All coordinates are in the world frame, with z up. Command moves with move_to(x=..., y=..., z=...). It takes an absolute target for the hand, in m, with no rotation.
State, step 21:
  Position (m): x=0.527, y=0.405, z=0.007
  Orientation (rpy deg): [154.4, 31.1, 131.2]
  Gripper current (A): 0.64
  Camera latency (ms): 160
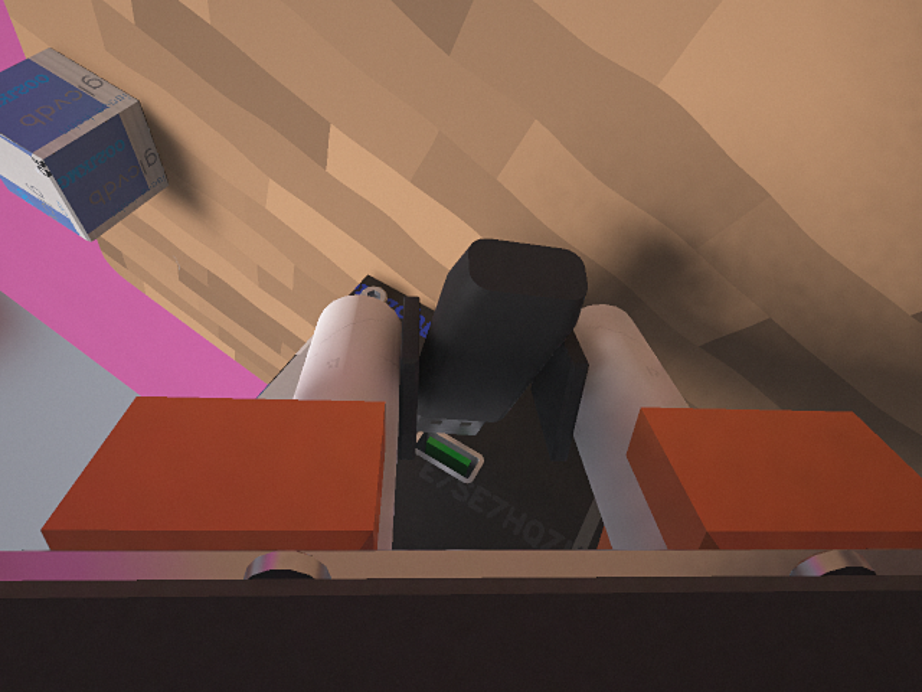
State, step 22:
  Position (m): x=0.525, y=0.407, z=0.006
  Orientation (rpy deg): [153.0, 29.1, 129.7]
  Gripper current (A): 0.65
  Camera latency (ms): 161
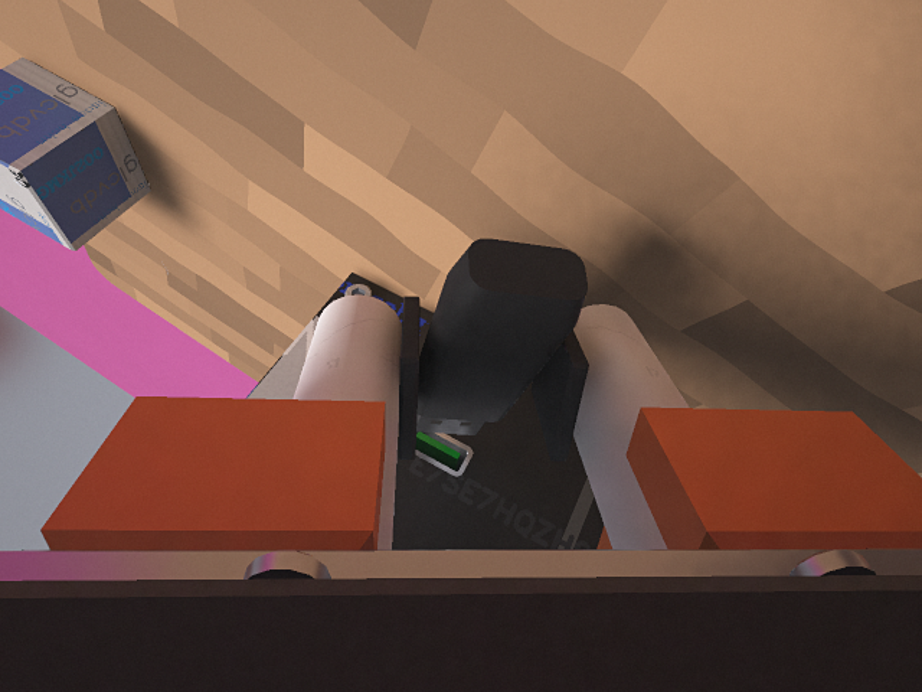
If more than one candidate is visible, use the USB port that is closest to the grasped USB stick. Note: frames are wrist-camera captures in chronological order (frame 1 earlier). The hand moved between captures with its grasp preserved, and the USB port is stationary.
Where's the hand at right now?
x=0.525, y=0.407, z=0.006
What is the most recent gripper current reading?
0.65 A
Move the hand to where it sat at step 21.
move_to(x=0.527, y=0.405, z=0.007)
